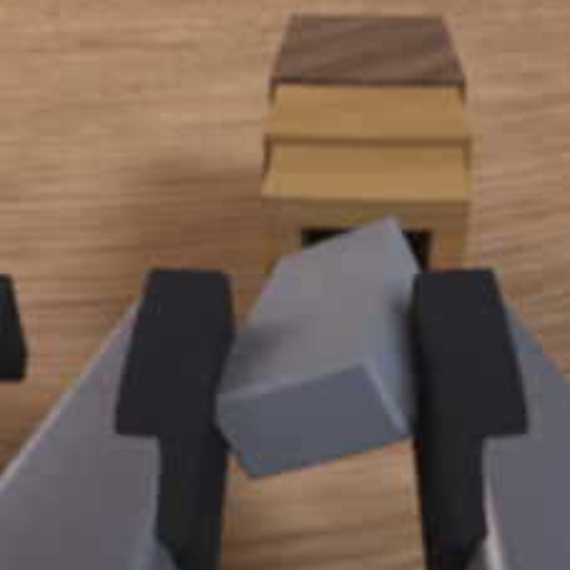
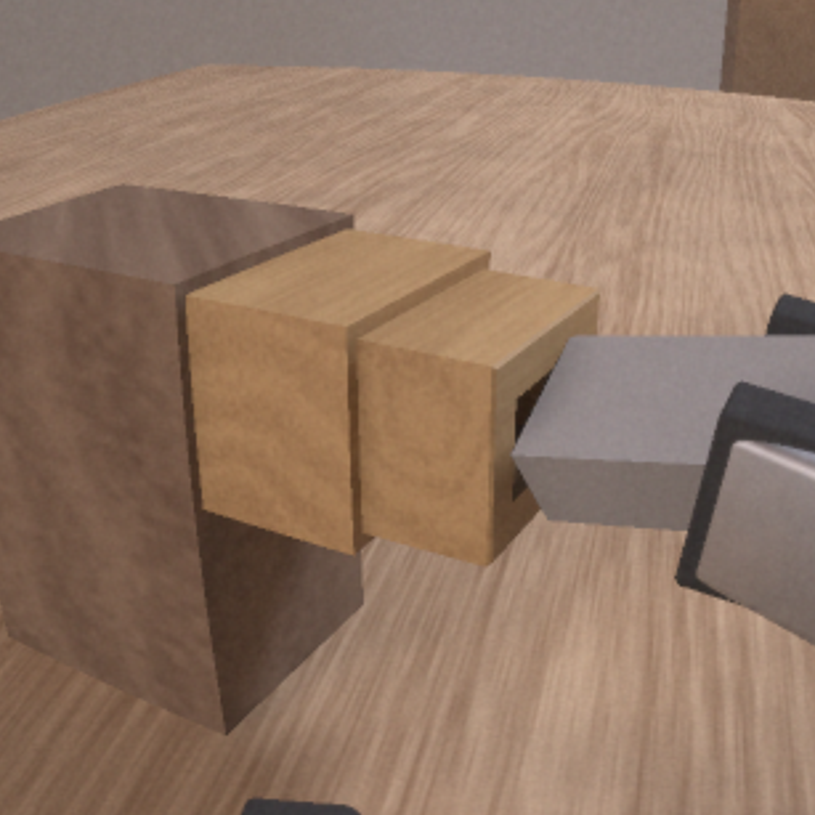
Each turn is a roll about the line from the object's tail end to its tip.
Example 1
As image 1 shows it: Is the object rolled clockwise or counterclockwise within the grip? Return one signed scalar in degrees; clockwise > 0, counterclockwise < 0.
-25.2
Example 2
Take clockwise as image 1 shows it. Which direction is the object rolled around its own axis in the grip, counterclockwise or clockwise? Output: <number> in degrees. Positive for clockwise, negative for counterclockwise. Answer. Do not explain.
-25.2
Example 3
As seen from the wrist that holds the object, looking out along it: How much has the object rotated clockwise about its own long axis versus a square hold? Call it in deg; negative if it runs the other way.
-25.2
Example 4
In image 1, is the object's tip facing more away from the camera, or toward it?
Away
